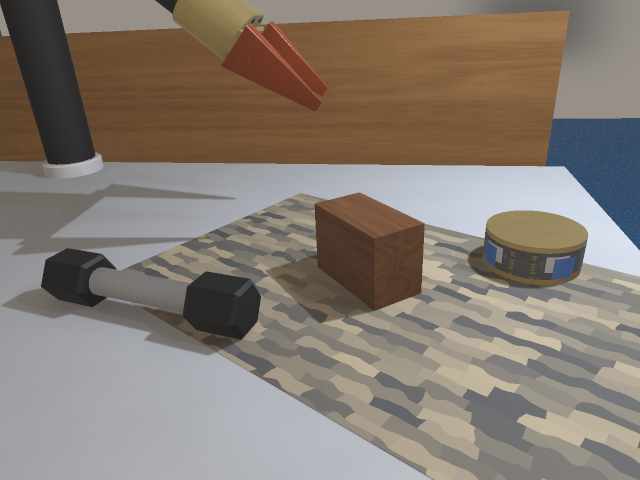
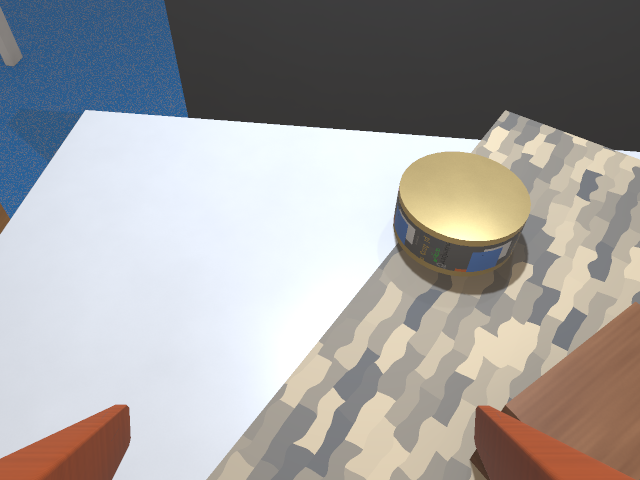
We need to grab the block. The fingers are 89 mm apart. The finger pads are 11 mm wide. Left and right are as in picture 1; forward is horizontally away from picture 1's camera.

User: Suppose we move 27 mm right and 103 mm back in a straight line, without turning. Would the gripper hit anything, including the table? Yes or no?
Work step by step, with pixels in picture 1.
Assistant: Path of the gripper's tip: [322, 99] to [354, 117]
Height above the table: 139 mm to 139 mm
Nothing is in the way.
Answer: No
